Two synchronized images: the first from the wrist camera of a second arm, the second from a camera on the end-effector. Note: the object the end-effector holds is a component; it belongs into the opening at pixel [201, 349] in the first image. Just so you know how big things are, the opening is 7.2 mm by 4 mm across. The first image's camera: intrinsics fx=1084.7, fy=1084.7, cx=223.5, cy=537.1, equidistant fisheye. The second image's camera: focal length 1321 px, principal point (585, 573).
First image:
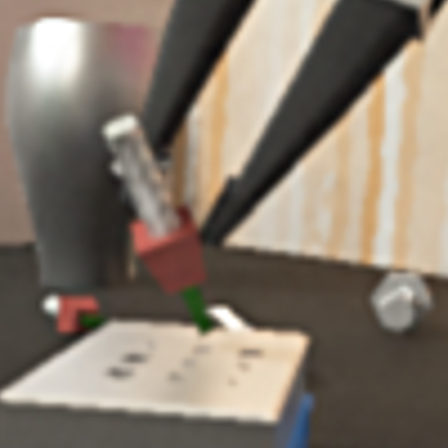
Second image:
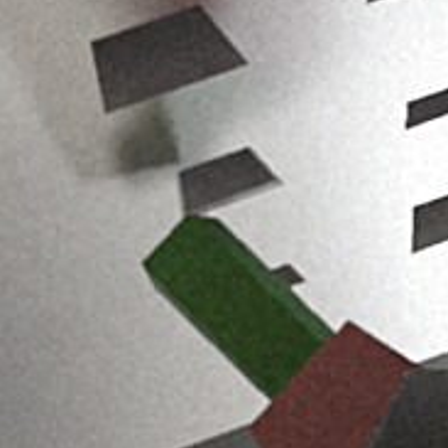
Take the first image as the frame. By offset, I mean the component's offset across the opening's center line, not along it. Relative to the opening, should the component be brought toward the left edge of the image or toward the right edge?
It should be brought toward the left edge.
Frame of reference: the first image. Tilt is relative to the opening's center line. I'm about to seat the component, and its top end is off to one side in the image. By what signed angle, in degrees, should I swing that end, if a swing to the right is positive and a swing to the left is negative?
22°
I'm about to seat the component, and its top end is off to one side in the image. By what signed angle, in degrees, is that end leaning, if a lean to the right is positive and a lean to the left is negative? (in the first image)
-22°
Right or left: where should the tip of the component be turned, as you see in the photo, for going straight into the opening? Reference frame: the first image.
left
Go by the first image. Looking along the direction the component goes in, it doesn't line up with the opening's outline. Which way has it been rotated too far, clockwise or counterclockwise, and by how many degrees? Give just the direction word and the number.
counterclockwise 13
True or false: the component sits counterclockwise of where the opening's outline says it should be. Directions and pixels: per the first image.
True.
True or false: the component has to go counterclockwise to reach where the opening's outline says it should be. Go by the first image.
False.
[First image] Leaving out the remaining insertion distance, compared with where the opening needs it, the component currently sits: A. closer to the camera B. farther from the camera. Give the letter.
B
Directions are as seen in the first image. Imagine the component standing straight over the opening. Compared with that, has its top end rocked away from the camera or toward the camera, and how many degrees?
Toward the camera, 23 degrees.
